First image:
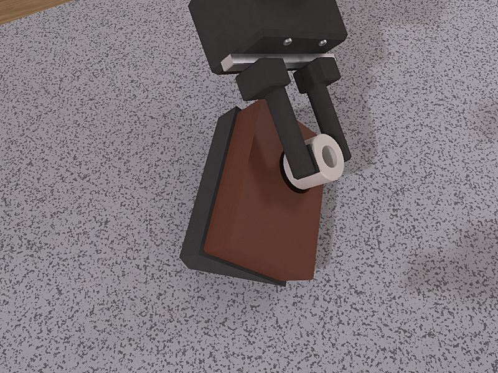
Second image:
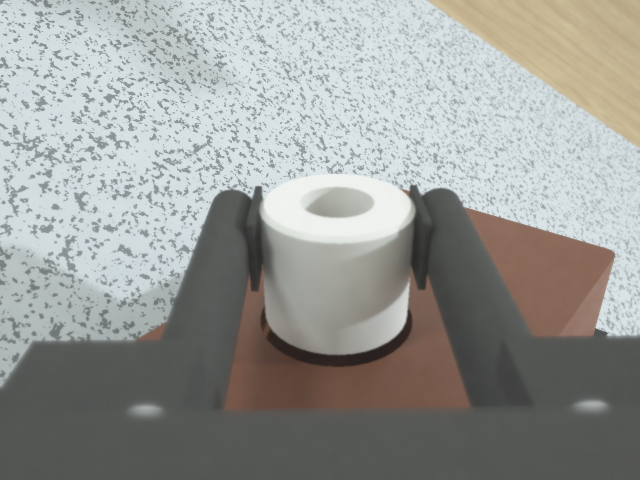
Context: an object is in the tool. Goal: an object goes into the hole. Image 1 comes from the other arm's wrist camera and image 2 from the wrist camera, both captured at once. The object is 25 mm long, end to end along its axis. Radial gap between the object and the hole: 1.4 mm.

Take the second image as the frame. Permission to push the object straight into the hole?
Yes. It's lined up and straight, so guide it straight in.
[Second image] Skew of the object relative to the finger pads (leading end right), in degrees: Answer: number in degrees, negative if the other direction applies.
0
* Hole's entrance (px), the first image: [297, 169]
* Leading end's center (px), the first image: [299, 167]
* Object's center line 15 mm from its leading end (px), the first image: [317, 161]
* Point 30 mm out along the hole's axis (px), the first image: [333, 156]
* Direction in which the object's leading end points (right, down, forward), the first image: [-0.62, 0.22, 0.75]
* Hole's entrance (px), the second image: [336, 315]
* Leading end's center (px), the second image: [336, 308]
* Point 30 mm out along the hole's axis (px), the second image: [337, 186]
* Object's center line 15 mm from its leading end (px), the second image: [336, 246]
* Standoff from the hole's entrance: 2.6 mm
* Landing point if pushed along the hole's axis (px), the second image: [335, 318]
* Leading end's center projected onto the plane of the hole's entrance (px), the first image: [296, 168]
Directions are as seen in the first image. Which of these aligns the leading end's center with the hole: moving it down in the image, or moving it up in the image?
Down
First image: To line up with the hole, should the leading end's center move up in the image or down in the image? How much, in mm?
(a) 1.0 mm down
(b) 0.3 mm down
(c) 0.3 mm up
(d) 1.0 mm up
a
